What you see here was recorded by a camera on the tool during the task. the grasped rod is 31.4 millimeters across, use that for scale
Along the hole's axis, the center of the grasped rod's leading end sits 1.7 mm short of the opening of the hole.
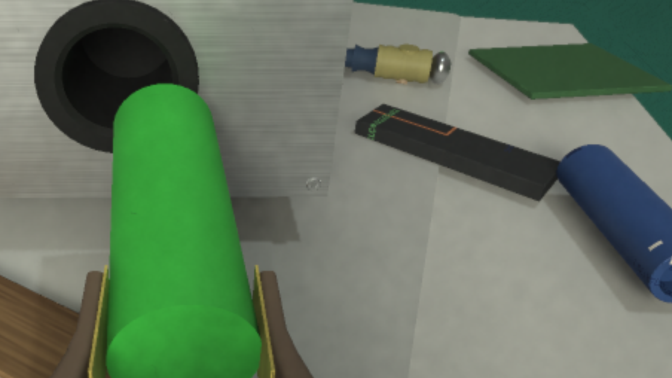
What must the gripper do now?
Tilt the grasped rod's back end 5° to the left and 3° toward the viewer, pivoting on its tip. Shift the grasped rod 16 mm to the left and 13 mm toward the viewer. Then slide it straight in.
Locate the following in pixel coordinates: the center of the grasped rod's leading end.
(163, 128)
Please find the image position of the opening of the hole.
(116, 83)
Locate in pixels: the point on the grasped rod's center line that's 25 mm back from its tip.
(168, 175)
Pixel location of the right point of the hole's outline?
(171, 90)
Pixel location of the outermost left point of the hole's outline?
(60, 75)
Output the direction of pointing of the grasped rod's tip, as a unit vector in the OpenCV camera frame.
[-0.07, -0.55, 0.83]
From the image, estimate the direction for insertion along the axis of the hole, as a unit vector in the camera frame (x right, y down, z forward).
[0.00, -0.50, 0.87]
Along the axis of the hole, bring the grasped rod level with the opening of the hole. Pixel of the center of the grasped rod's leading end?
(163, 125)
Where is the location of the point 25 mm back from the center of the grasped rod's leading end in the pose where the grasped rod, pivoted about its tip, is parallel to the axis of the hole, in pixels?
(161, 170)
